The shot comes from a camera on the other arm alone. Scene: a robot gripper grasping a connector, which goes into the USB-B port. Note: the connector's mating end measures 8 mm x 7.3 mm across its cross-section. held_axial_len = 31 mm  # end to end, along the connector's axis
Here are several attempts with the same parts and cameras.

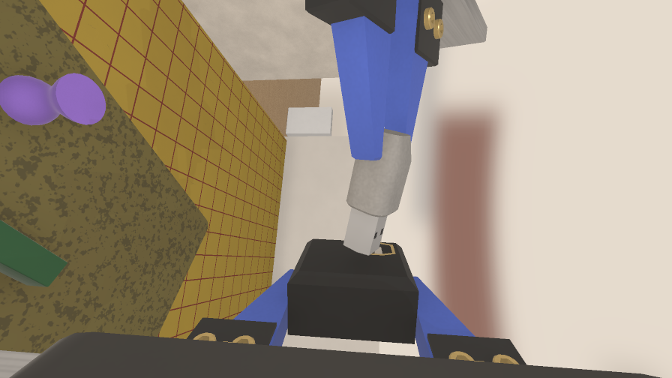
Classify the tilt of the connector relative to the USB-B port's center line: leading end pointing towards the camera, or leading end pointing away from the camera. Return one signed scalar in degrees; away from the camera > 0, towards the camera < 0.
+7
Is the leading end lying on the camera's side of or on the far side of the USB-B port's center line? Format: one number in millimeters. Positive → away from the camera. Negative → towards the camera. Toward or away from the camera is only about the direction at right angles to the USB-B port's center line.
-11
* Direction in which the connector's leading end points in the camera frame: [-0.19, 0.93, 0.31]

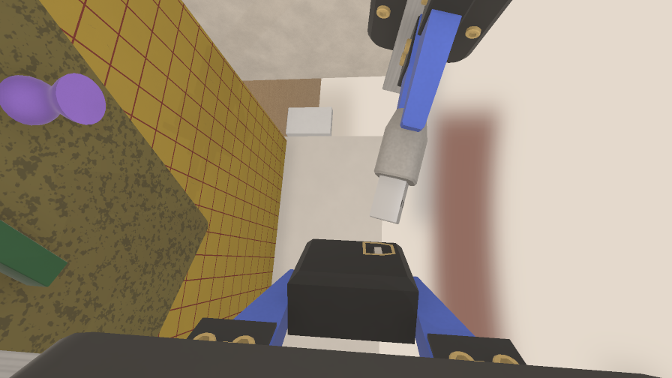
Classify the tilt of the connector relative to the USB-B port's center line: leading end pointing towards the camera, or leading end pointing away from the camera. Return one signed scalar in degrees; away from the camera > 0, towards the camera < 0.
-16
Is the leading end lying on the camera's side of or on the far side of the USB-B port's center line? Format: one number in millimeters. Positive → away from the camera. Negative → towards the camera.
-6
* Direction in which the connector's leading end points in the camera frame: [-0.26, 0.96, -0.07]

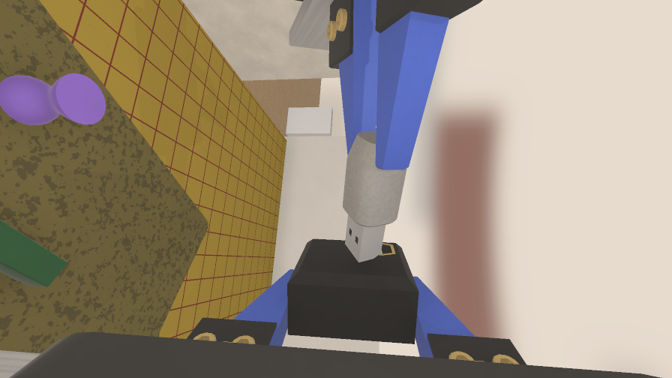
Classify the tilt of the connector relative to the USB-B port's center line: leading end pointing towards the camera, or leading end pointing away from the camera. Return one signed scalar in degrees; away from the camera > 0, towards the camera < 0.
+16
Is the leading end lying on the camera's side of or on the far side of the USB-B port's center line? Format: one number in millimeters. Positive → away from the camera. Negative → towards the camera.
-12
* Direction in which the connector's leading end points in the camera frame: [-0.07, 0.89, 0.45]

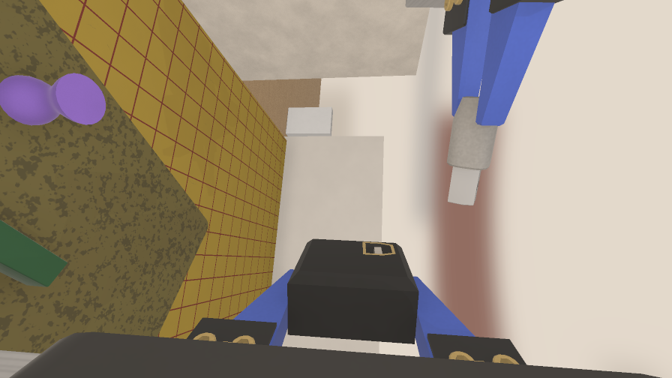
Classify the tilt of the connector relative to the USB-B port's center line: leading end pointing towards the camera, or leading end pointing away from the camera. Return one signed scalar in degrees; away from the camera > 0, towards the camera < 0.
+10
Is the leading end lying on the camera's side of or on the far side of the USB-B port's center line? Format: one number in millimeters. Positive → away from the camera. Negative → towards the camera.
+13
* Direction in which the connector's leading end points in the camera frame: [-0.01, 0.94, 0.34]

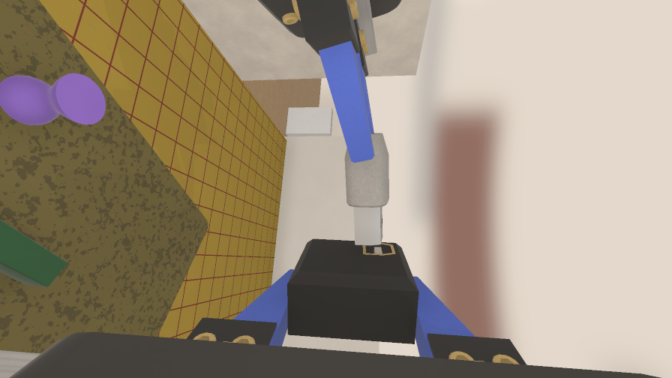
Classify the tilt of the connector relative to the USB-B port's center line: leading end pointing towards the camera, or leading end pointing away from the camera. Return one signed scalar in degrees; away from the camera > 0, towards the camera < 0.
+2
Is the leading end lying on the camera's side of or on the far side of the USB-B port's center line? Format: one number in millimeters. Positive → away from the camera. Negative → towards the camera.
-3
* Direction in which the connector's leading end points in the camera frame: [0.05, 0.98, 0.21]

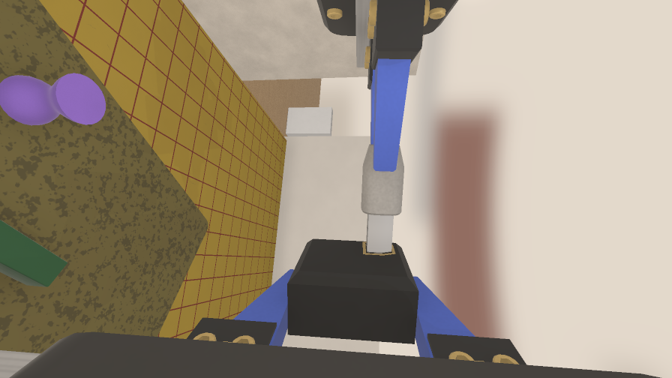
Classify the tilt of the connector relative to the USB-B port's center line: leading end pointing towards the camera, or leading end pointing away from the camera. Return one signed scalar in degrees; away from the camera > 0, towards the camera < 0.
0
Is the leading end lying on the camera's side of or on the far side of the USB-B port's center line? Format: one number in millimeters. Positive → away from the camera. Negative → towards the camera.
0
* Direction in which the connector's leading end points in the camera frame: [-0.03, 0.98, 0.18]

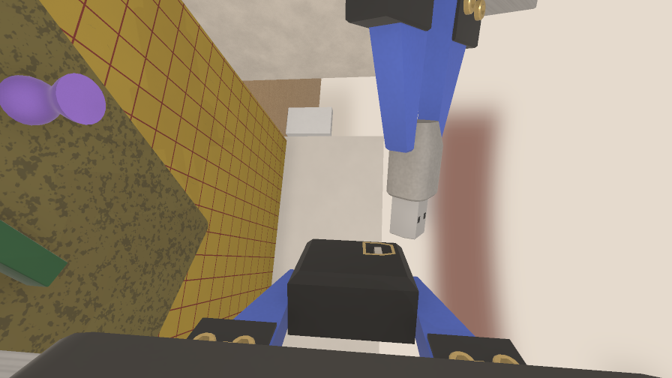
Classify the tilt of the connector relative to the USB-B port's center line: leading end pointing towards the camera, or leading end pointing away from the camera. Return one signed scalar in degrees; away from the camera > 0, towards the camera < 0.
+8
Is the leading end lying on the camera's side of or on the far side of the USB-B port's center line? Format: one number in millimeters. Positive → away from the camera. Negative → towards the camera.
-3
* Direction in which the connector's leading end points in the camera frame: [-0.01, 0.95, 0.32]

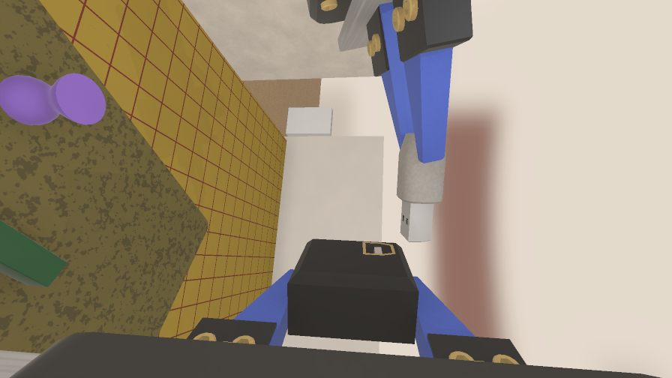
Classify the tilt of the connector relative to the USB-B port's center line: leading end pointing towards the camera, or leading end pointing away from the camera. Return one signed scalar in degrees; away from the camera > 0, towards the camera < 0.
0
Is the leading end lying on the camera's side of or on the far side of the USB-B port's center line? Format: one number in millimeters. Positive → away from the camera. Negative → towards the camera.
+3
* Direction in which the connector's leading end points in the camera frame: [-0.02, 0.99, 0.17]
